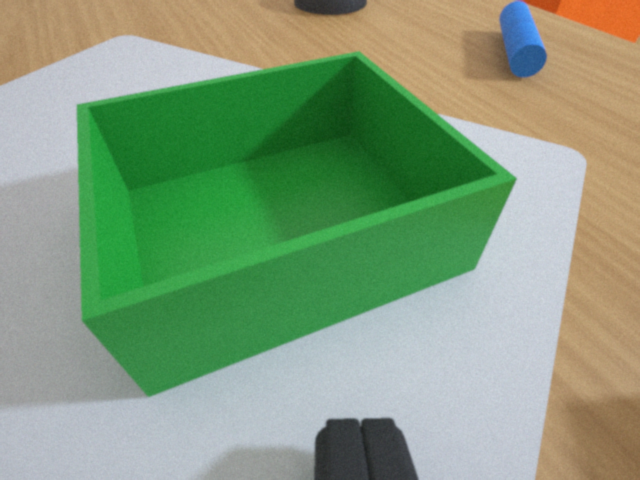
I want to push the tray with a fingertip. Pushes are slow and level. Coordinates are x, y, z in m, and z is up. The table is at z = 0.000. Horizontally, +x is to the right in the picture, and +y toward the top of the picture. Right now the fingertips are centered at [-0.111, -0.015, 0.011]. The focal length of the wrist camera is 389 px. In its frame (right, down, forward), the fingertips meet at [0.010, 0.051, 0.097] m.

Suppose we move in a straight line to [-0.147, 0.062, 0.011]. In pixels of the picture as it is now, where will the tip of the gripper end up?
[251, 225]

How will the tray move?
It slides, and turns clockwise by about 20° (seen from above).

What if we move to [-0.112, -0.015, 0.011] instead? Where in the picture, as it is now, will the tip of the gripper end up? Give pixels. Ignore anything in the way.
[356, 444]

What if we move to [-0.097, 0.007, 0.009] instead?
[404, 363]

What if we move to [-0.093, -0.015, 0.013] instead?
[435, 441]
